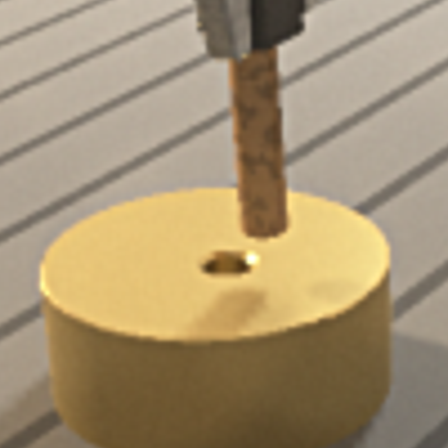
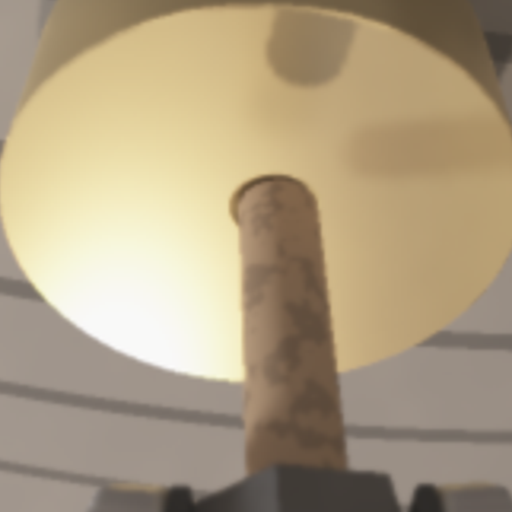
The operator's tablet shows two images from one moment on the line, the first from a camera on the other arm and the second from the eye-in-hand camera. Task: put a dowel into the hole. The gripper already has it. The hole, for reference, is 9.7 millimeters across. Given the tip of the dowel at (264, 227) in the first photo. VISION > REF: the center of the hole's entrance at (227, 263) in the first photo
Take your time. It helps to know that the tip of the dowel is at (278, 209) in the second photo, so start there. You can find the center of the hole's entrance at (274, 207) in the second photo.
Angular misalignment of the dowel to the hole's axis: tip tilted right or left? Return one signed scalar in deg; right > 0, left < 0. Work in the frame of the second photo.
-2.6

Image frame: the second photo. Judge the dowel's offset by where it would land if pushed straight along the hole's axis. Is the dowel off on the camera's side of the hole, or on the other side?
the camera's side
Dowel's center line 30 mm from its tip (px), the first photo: (254, 78)
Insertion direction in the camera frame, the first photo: [0.06, 0.91, 0.41]
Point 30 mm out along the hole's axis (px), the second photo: (275, 405)
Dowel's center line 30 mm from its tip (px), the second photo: (294, 432)
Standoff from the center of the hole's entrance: 9 mm
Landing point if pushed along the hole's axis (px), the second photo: (277, 157)
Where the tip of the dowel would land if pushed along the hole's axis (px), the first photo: (266, 270)
